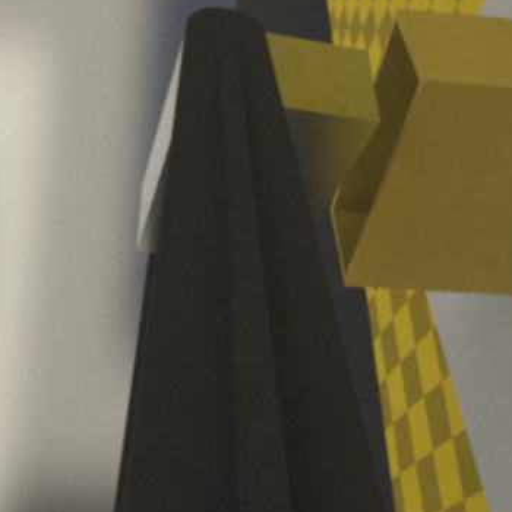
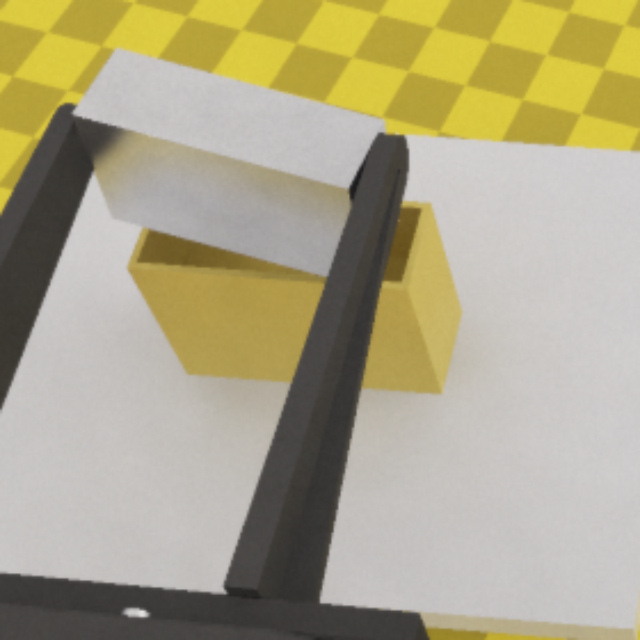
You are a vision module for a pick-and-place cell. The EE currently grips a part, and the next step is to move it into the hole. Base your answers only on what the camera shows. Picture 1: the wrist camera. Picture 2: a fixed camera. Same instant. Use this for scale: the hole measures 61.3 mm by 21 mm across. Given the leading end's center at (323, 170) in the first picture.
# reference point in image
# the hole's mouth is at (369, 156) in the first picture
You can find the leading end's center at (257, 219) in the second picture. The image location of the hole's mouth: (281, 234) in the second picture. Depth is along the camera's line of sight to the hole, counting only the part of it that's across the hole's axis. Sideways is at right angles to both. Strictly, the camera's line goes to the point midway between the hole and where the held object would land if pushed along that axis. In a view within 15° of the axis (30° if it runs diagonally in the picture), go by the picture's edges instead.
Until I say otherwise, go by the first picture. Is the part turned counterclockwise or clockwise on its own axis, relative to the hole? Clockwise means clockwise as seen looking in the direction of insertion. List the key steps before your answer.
Across its leading end, its midline runs from (320, 137) to (327, 205)
Matched to the hole, that would run from (318, 141) to (329, 201)
So it's rolled about 9° clockwise
=> Clockwise
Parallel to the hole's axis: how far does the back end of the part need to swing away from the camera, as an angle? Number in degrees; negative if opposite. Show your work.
If it were straight, the part would be seen about 76° from end-on
It's seen about 72° from end-on
Its back end leans 76 - 72 = 4° toward the camera, so its leading end points away from the camera
=> 4
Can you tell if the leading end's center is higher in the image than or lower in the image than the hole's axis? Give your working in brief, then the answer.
Leading end at (323, 170), hole at (369, 156)
Gap along the axis ≈ 10.7 mm
Pushed straight in, it lands at (370, 173)
Its miss has a component of 17.0 px down in the image
Scale that way ≈ 4.42 px/mm
Offset = 17.0 / 4.42 = 3.8 mm
=> Lower
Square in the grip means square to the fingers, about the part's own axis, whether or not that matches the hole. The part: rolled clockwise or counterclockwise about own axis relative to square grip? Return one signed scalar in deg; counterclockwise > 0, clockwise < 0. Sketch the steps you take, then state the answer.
Across its leading end, its midline runs from (320, 137) to (327, 205)
Square in the fingers, that would run from (318, 141) to (329, 201)
So it's rolled about 9° clockwise
=> -9
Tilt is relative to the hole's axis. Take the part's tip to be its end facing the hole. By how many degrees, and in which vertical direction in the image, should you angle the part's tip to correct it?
4° up
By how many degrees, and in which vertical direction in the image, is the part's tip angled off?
4° down
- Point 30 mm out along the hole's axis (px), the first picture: (239, 147)
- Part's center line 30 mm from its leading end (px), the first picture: (193, 151)
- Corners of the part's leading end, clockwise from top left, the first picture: (367, 50), (380, 122), (287, 269), (283, 204)
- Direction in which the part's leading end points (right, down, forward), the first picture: [0.98, 0.16, 0.15]
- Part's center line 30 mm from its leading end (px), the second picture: (235, 138)
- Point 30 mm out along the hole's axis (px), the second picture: (247, 155)
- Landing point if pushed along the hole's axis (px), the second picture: (268, 246)
